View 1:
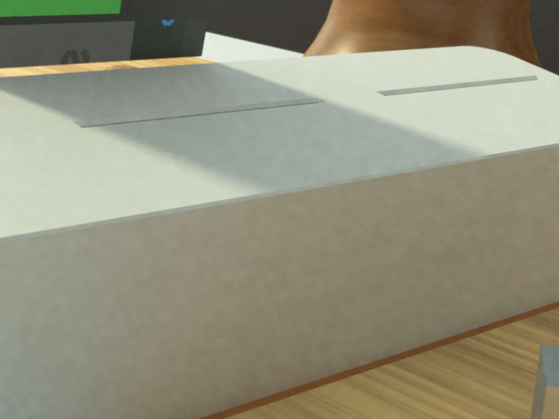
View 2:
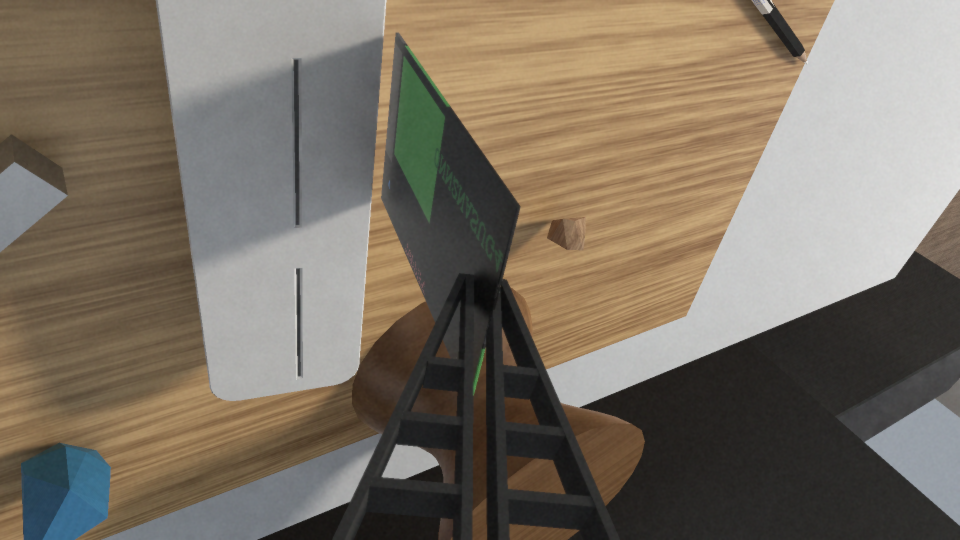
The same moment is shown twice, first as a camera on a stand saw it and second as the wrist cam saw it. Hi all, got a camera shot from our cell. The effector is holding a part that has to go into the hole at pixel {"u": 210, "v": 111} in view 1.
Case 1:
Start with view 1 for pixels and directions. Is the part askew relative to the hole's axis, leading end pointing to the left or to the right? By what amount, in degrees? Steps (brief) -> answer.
Leading end at [87, 62]
10 mm back along its center line: [94, 11]
If it were straight, that would be at [94, 11]
The difference has a component of 0.0 px to the right
At about 5.46 px/mm, that's 0.0 / 5.46 = 0.0 mm
Its rear end leans asin(0.0 / 10) = 0° that way
Answer: 0°
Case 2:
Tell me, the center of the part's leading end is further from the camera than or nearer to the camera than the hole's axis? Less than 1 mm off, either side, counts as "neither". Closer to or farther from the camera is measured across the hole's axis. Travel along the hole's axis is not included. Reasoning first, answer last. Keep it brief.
View 1: leading end at [87, 62], hole at [210, 111]
View 2: leading end at [389, 122], hole at [297, 150]
Let g be the gap along the axis, d the offset away from view 1's camera, and s the offset to the right in view 1
s ≈ -23.5 mm
In view 1 it looks 4.9 mm out along the axis: 0.94 g + 0.33 d + 0.02 s = 4.9
In view 2 it looks 28.2 mm across the axis (right is positive): 0.62 d - 0.78 s = 28.2
Solving: g = 0.1 mm, d = 15.9 mm
Answer: further
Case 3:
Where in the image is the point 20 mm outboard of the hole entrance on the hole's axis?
[229, 3]
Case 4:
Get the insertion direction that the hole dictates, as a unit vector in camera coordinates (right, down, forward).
[-0.19, 0.90, 0.40]
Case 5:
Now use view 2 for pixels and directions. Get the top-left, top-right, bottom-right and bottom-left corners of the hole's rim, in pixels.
[294, 64], [298, 64], [300, 223], [295, 223]
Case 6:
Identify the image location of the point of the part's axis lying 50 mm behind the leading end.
[439, 216]
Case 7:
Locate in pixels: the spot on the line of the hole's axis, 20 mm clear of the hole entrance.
[308, 187]
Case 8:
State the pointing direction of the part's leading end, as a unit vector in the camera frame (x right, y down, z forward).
[-0.35, -0.63, 0.70]
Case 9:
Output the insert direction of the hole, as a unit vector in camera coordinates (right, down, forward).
[-0.35, -0.63, 0.70]
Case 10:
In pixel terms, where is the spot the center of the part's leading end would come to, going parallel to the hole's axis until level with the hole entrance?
[388, 121]
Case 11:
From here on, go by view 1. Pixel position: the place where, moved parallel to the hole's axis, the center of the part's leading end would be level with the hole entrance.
[87, 63]
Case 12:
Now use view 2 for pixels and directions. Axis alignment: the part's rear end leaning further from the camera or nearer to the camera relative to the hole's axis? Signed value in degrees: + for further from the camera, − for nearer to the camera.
0
